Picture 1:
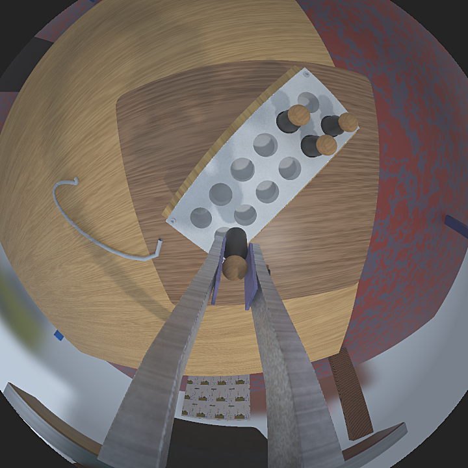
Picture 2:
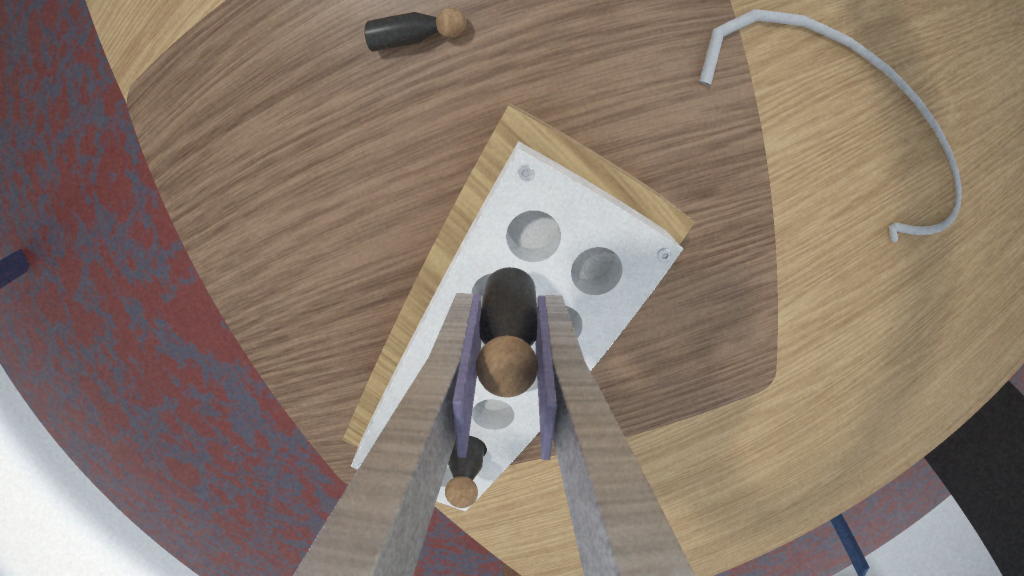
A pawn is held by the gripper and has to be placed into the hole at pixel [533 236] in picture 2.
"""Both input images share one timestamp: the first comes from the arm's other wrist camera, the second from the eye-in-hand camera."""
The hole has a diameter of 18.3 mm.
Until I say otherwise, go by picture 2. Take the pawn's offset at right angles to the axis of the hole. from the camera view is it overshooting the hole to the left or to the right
to the left

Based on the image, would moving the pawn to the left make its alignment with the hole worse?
Yes

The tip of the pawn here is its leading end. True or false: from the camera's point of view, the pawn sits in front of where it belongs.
False
